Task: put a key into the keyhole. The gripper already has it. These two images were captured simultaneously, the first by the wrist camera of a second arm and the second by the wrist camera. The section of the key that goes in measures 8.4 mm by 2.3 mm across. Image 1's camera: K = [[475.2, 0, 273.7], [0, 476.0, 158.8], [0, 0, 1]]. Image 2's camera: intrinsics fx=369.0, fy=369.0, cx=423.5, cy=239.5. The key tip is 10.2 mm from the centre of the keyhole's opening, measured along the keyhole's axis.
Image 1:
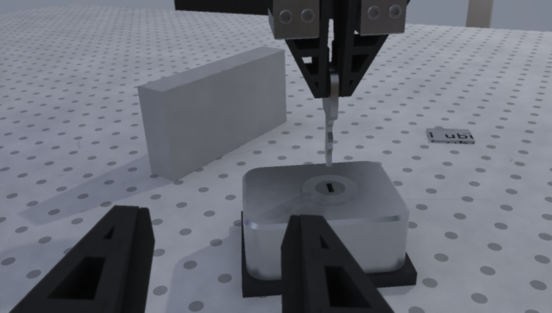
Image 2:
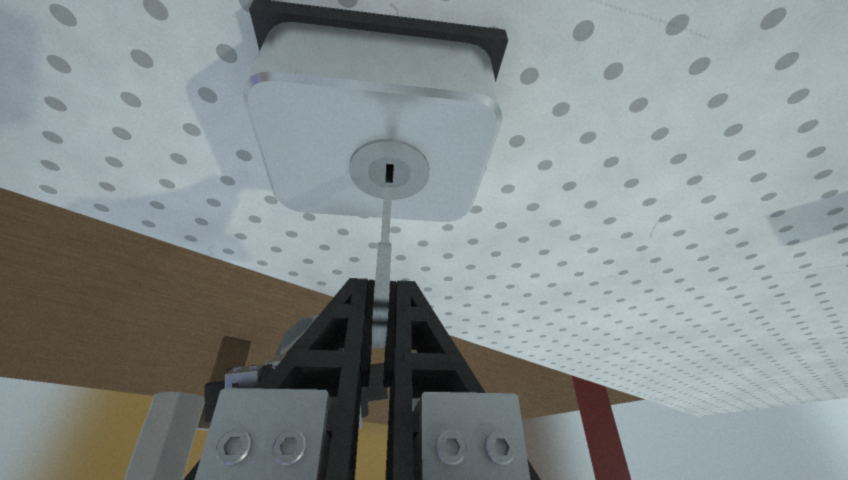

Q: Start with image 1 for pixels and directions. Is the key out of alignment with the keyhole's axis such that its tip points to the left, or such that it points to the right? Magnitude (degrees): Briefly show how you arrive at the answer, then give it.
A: Tip at (328, 165)
30 mm back along its center line: (329, 104)
If it were straight, that would be at (329, 104)
The difference has a component of 0.0 px to the right
At about 2.26 px/mm, that's 0.0 / 2.26 = 0.0 mm
Its back end leans asin(0.0 / 30) = 0° that way
Answer: 0 degrees
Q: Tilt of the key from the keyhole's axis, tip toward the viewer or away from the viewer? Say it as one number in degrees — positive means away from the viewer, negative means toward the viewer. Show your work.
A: Tip at (328, 165)
30 mm back along its center line: (329, 104)
If it were straight, that would be at (329, 104)
The difference has a component of 0.0 px toward the viewer
At about 0.74 px/mm, that's 0.0 / 0.74 = 0.0 mm
Its back end leans asin(0.0 / 30) = 0° that way
Answer: 0
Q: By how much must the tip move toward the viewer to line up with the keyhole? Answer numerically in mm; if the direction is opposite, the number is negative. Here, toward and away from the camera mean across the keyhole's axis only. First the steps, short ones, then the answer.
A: Image 1: tip at (328, 165), keyhole at (330, 187)
Image 2: tip at (388, 188), keyhole at (389, 173)
Let g be the gap along the axis, d the offset away from image 1's camera, and s the offset to the right in image 1
s ≈ -0.8 mm
In image 1 it looks 10.6 mm out along the axis: 0.88 g + 0.48 d = 10.6
In image 2 it looks 4.7 mm out along the axis: 0.71 g - 0.69 d + 0.13 s = 4.7
Solving: g = 10.1 mm, d = 3.5 mm
Answer: 3.5
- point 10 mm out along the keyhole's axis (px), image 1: (330, 169)
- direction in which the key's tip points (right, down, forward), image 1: [0.04, 0.90, 0.43]
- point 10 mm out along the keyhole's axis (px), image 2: (388, 196)
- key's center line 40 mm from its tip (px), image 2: (380, 308)
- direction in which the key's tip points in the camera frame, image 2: [-0.01, -0.82, 0.57]
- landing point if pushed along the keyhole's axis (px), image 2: (389, 165)
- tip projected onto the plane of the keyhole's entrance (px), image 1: (328, 184)
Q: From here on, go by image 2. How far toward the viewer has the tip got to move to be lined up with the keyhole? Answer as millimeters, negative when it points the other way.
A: -3.5
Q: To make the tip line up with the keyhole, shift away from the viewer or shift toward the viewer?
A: away
